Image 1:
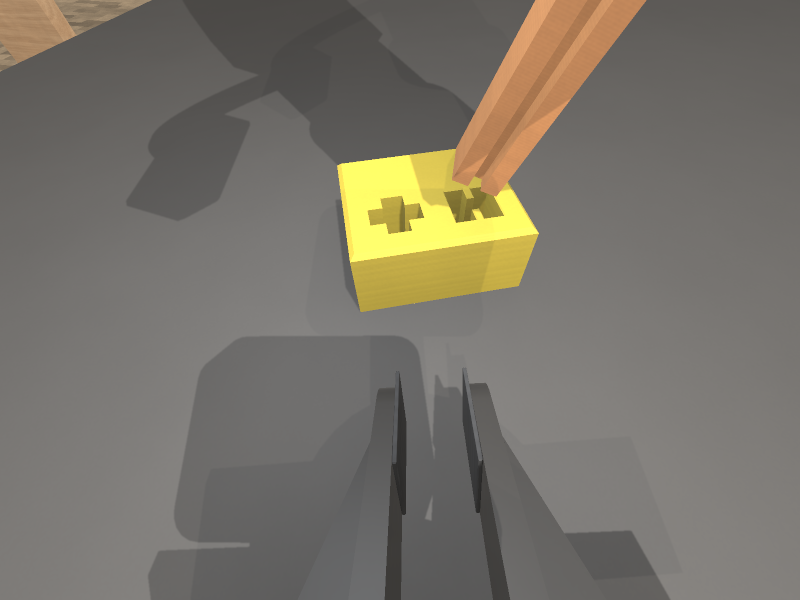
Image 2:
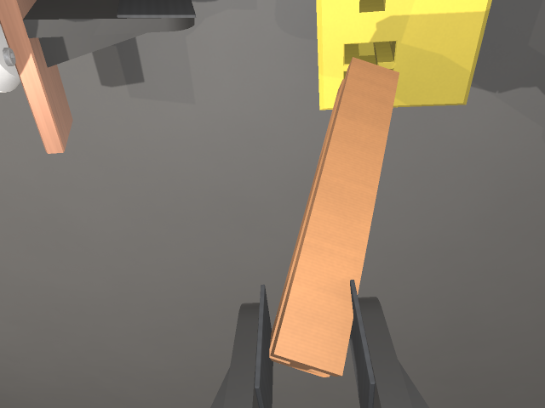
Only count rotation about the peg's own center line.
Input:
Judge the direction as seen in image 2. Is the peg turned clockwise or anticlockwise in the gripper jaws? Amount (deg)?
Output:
clockwise, 14.7°
